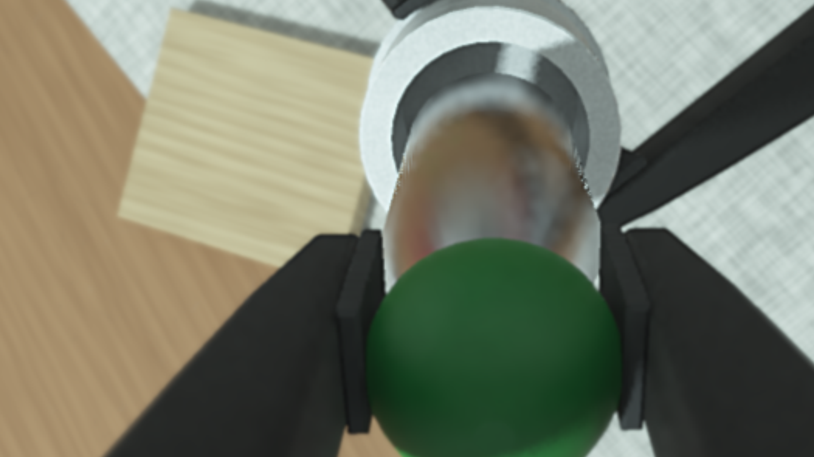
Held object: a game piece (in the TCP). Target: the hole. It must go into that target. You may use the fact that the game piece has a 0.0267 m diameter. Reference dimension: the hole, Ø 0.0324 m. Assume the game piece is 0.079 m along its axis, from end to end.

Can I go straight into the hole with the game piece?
Yes. It's lined up and straight, so push it straight in.
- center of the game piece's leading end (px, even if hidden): x=490, y=154
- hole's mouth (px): x=490, y=142
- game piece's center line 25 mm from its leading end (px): x=491, y=208
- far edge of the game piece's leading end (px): x=492, y=229
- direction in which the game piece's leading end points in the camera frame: [0.01, -0.42, 0.91]
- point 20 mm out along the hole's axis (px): x=491, y=181
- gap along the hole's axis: 2.6 mm
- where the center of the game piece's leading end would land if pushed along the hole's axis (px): x=490, y=150
